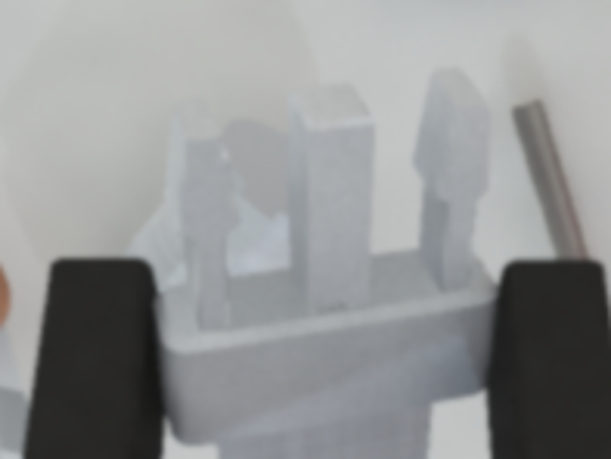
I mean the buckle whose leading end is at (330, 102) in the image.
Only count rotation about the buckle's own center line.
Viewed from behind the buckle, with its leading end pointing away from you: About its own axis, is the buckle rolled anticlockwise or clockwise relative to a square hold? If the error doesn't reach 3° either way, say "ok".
clockwise
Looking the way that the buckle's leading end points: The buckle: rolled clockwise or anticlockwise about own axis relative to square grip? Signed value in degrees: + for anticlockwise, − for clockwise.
-15
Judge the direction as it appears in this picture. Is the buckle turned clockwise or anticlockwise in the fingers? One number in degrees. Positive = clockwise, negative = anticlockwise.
-15
